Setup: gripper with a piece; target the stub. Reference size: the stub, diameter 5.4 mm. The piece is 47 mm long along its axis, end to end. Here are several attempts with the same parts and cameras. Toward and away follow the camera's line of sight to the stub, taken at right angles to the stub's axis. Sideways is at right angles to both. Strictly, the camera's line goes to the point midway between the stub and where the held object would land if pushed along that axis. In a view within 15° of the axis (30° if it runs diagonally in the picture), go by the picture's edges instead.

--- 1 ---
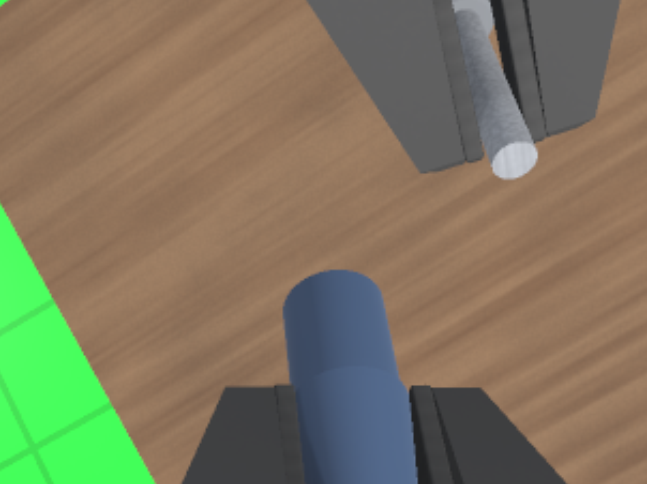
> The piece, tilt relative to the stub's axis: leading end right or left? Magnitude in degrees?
0°
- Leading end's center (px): (332, 307)
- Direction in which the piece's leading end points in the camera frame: [0.00, -0.76, 0.65]

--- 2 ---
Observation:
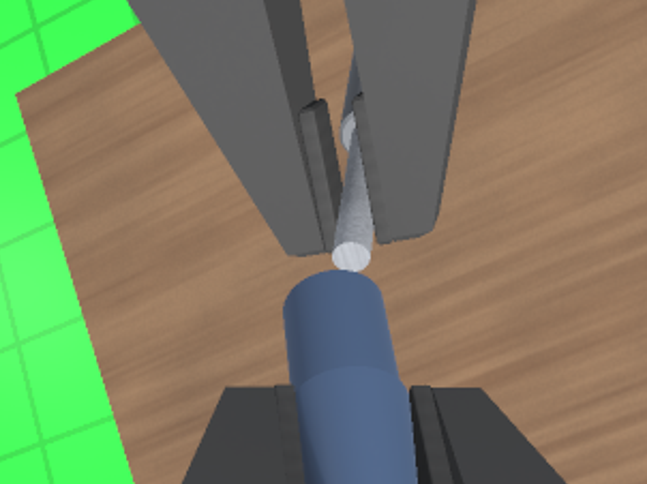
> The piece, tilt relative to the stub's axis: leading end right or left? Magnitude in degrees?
12° left
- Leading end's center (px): (332, 307)
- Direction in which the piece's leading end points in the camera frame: [0.00, -0.76, 0.65]

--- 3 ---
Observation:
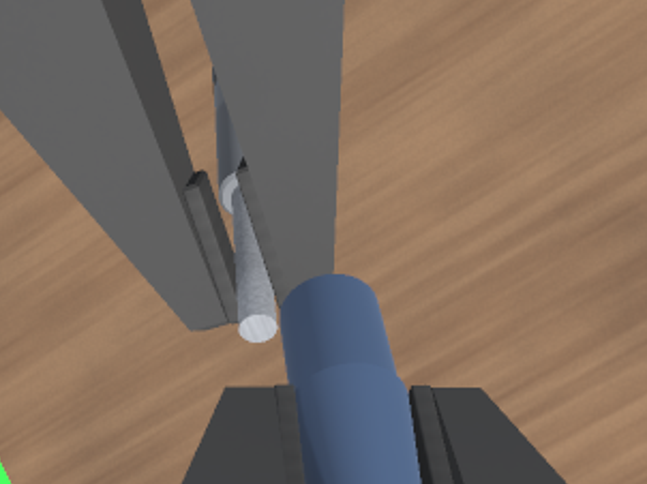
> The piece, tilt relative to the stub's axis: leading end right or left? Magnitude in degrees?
2° left
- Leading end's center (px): (328, 312)
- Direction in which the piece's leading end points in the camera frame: [-0.02, -0.72, 0.69]

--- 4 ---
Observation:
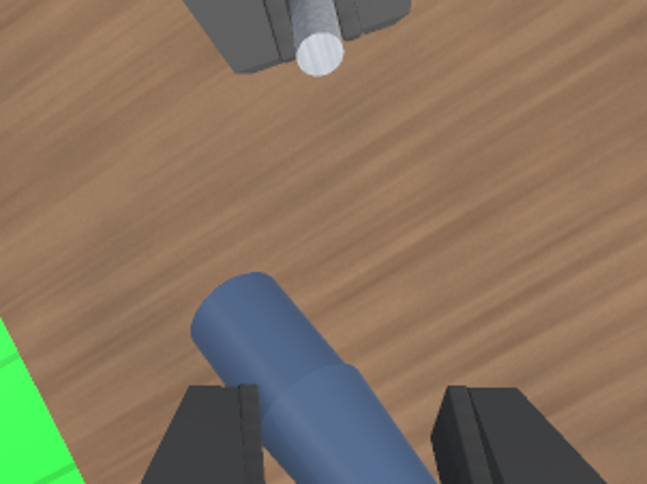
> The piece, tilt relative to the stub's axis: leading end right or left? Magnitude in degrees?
28° left
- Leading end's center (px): (233, 311)
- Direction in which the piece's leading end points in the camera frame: [-0.48, -0.71, 0.51]

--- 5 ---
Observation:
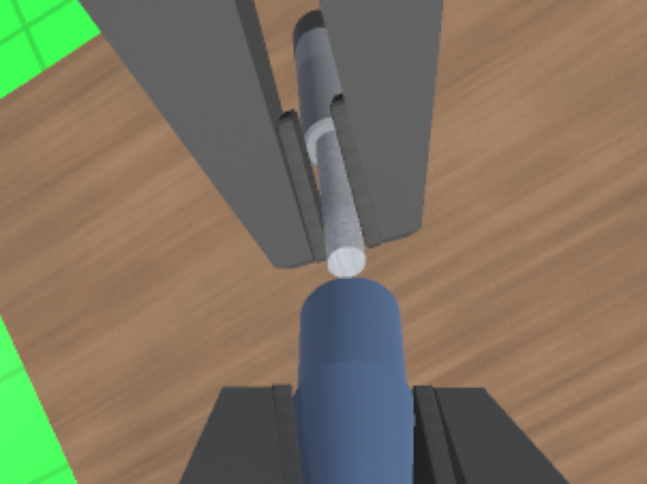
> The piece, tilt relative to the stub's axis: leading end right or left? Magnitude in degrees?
3° right
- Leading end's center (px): (349, 316)
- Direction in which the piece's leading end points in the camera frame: [0.11, -0.69, 0.71]

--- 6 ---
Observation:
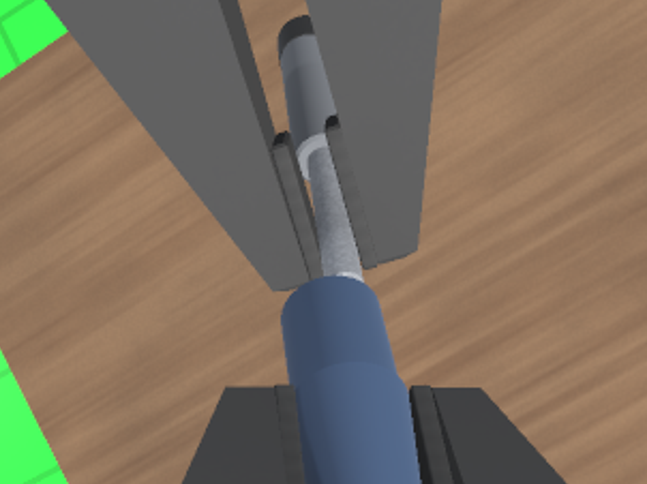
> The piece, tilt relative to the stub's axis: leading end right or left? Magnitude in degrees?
2° left
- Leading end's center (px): (329, 314)
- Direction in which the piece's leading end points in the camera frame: [-0.01, -0.71, 0.71]

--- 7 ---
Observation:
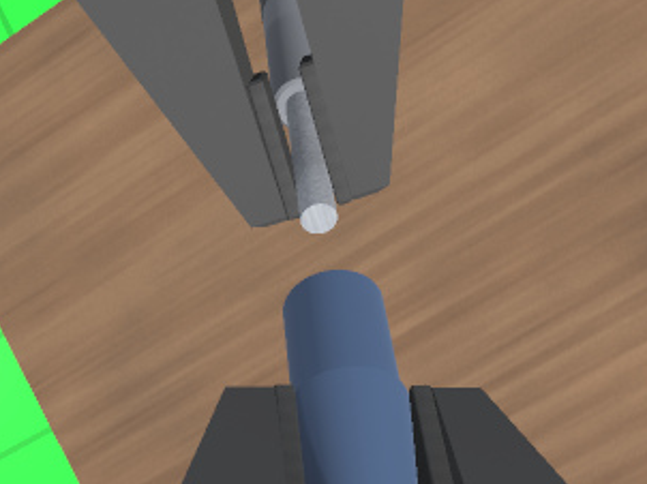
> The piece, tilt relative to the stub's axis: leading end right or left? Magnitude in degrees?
0°
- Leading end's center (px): (332, 307)
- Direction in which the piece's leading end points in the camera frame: [0.00, -0.76, 0.65]

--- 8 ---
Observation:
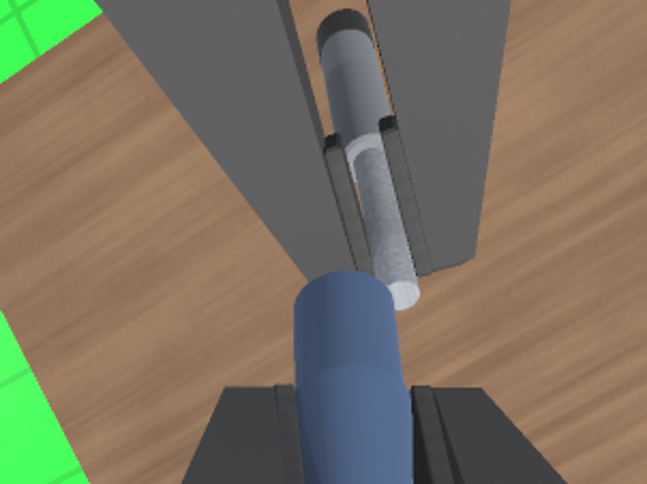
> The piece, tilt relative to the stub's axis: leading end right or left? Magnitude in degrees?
3° right
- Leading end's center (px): (343, 308)
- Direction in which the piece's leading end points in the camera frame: [0.06, -0.75, 0.65]
